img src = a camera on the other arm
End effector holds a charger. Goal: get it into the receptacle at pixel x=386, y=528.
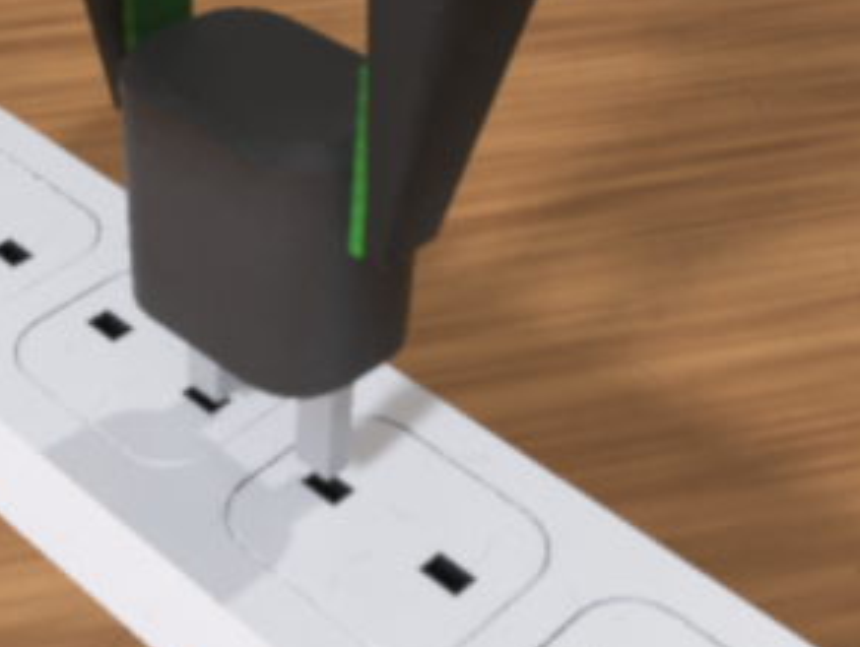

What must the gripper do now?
Swing the charger's rear end 4° closer to the camera, pivoting on its bottom. Shift the charger 17 mm right and 16 mm closer to the camera. Then push it straight in.

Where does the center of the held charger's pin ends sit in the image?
[265, 425]

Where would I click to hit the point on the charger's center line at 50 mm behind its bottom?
[272, 108]

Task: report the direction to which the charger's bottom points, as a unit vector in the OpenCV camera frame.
[-0.03, 0.73, 0.68]

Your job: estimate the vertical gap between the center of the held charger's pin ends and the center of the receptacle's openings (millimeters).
3 mm

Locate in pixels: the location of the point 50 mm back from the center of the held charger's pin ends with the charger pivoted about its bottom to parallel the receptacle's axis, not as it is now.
[257, 122]

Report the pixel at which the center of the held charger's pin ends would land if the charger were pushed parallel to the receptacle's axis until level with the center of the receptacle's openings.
[266, 439]
